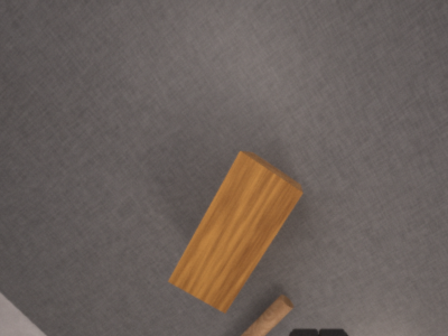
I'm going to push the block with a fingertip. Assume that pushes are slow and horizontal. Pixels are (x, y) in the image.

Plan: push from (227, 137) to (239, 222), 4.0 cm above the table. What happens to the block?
It slides, and turns clockwise by about 15° (seen from above).
